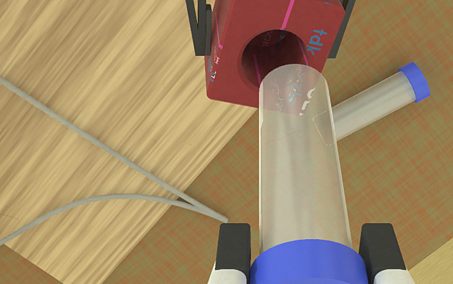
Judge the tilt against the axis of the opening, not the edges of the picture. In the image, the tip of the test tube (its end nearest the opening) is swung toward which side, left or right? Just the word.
right
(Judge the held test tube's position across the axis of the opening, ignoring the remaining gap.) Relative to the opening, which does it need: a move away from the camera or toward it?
toward
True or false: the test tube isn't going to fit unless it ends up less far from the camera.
True
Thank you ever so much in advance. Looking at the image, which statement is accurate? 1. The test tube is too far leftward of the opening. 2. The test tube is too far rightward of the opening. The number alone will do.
2
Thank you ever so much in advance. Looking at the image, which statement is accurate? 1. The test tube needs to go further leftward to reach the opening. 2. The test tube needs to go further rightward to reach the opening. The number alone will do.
1
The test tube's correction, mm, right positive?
-3 mm
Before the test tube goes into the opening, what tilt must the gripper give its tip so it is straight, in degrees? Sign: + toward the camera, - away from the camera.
-4.0°
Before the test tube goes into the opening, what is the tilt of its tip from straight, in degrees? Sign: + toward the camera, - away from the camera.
+4.0°
